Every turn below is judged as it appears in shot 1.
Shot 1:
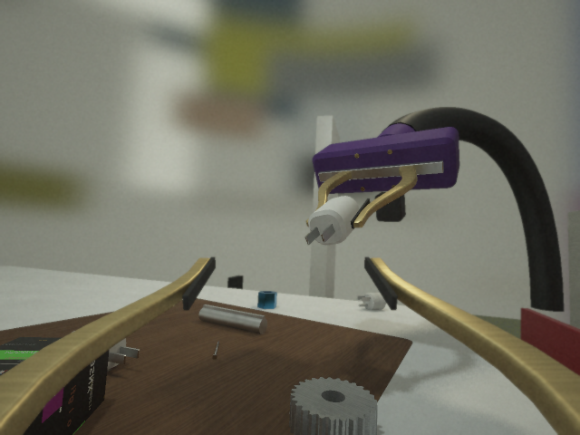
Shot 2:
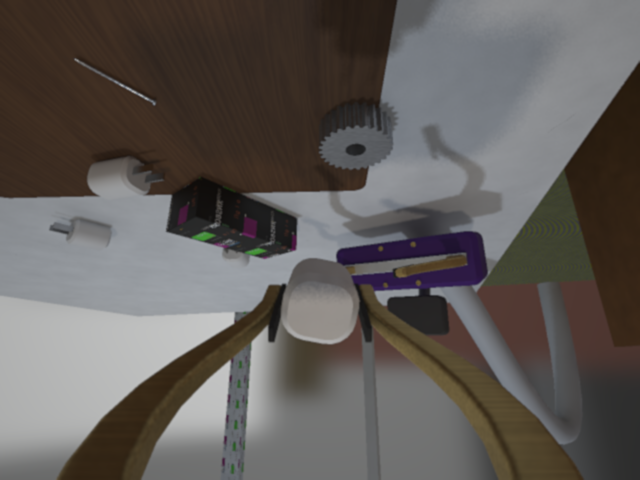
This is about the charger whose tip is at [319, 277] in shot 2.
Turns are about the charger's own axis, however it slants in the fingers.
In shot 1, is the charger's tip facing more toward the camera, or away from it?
Toward
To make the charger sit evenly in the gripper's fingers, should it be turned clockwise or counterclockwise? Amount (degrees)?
Clockwise, 11 degrees
